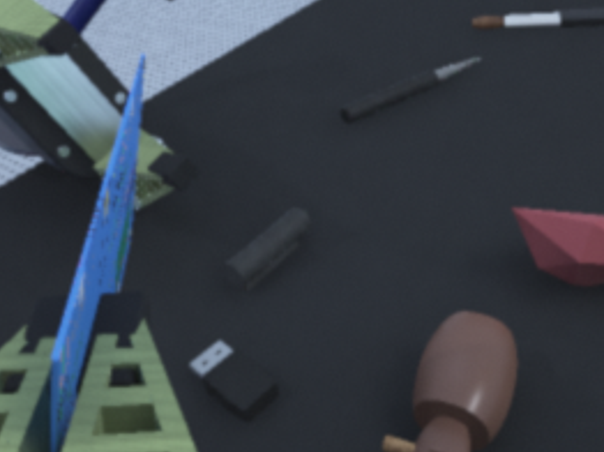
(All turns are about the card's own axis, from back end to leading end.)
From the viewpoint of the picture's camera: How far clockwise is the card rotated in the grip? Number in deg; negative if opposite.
11

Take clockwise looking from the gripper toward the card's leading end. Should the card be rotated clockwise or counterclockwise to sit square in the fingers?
Counterclockwise

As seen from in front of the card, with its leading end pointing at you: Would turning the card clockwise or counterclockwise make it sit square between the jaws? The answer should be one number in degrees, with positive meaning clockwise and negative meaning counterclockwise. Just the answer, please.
11
